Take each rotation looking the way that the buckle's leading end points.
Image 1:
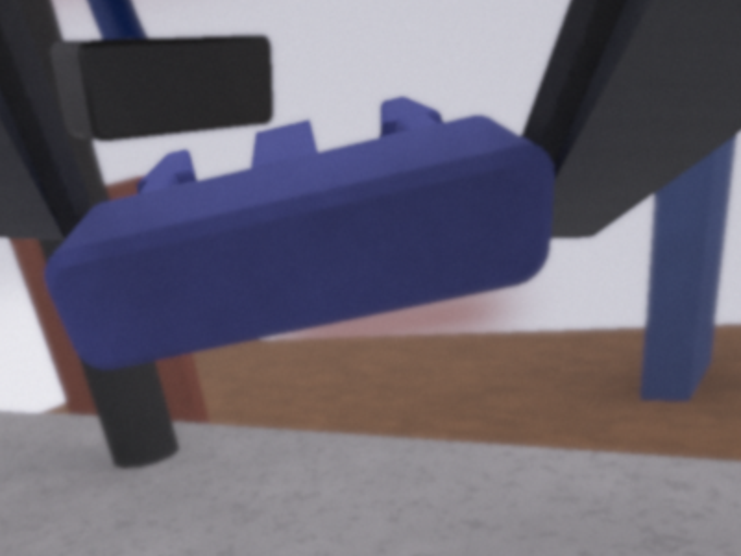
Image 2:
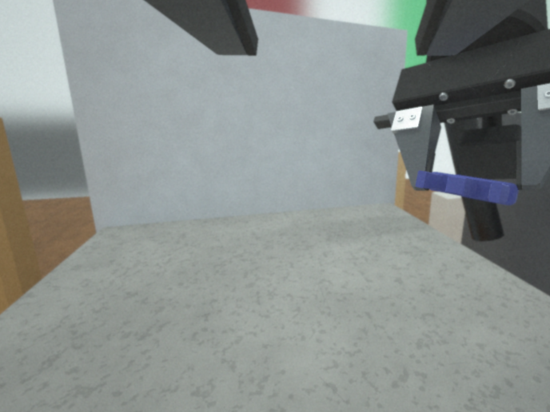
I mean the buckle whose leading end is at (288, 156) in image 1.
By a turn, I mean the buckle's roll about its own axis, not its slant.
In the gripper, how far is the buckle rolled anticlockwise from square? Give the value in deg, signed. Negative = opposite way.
12

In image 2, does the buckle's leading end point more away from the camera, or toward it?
toward

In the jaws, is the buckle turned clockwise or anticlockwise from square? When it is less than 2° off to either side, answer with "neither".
anticlockwise
